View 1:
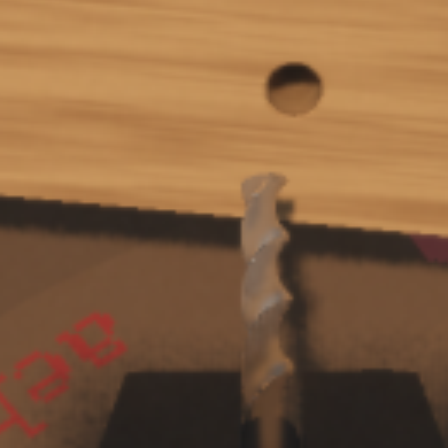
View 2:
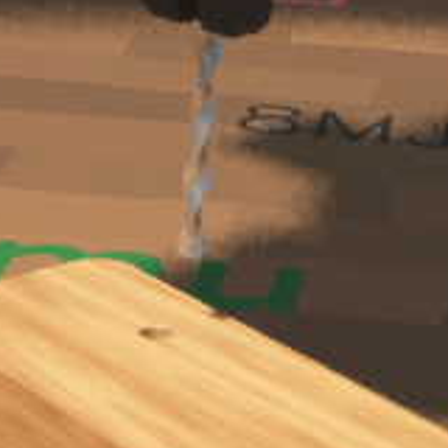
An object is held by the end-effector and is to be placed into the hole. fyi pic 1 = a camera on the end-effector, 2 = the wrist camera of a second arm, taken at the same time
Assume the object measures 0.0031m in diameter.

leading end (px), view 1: (264, 182)
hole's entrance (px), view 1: (294, 91)
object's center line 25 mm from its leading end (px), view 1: (268, 389)
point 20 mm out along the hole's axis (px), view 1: (297, 205)
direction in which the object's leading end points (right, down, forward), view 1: [-0.01, -0.45, 0.89]
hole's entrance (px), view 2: (156, 331)
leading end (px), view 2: (189, 255)
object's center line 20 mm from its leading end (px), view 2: (204, 89)
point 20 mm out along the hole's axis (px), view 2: (162, 171)
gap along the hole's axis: 9.5 mm
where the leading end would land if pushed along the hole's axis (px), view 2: (186, 330)
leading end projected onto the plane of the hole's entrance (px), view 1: (264, 130)
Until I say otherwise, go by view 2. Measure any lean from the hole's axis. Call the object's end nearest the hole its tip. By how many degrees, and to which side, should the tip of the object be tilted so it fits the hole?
3° to the right
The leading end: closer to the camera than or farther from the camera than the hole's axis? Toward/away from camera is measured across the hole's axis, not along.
farther
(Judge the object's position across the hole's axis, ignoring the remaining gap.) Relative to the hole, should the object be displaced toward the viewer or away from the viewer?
Toward the viewer
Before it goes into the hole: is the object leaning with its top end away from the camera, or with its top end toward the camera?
away
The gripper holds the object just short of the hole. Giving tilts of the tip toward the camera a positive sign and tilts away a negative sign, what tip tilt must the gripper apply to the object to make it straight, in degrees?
-4°
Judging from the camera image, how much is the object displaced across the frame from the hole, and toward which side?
3.5 mm toward the right
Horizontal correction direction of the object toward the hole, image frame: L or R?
L
